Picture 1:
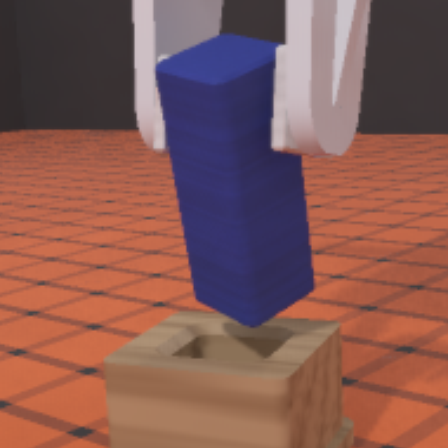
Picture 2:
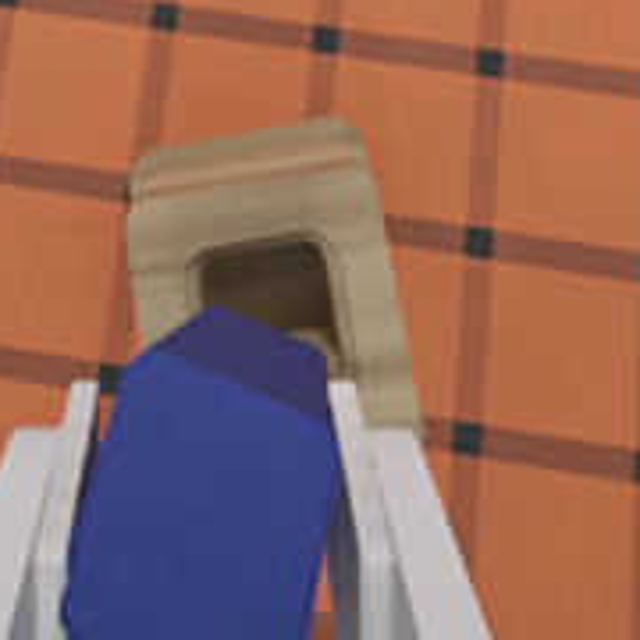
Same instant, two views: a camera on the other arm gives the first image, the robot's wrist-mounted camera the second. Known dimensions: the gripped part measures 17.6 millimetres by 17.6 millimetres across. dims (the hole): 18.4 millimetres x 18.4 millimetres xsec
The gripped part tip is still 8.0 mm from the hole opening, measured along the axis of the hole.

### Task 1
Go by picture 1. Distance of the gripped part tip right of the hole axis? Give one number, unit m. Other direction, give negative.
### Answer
0.0059

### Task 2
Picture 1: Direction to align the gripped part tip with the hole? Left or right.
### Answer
left

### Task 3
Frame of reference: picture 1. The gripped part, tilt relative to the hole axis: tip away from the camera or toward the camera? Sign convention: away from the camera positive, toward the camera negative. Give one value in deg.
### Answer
18

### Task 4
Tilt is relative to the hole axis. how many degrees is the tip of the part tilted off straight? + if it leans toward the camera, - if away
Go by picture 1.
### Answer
-18°

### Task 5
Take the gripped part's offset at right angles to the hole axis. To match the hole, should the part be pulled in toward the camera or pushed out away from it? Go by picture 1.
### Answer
Pulled in

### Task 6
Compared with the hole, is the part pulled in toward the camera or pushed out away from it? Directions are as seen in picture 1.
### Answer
Pushed out

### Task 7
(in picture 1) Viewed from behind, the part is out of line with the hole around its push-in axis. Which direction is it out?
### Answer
Clockwise

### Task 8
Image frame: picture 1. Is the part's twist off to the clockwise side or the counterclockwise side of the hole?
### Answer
clockwise

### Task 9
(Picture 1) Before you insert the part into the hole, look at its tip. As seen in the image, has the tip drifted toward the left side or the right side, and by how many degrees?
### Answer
The right side, 5 degrees

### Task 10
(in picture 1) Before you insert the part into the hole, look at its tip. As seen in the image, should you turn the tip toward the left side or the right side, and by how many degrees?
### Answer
The left side, 5 degrees

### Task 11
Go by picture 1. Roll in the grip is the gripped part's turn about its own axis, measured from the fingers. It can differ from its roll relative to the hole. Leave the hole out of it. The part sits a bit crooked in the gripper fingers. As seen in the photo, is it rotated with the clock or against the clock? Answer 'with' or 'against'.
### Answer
with

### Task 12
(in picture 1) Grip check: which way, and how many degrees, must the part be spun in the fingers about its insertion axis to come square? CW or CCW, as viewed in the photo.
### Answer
CCW 19°
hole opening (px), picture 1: (225, 340)
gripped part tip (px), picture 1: (254, 295)
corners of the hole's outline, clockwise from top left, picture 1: (161, 351), (200, 324), (287, 330), (254, 359)
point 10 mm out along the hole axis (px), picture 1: (223, 289)
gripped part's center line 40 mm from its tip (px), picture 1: (227, 98)
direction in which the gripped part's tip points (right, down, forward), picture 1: [0.18, 0.85, 0.50]
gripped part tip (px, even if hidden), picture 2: (246, 404)
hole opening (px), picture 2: (270, 326)
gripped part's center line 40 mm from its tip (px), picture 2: (211, 497)
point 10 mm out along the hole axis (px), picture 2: (275, 365)
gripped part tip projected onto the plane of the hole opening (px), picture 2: (244, 370)
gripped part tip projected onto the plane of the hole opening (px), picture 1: (256, 335)

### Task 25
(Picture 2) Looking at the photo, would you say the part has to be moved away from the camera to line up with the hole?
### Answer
No

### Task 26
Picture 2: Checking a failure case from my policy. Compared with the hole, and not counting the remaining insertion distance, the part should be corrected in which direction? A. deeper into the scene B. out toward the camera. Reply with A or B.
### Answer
B
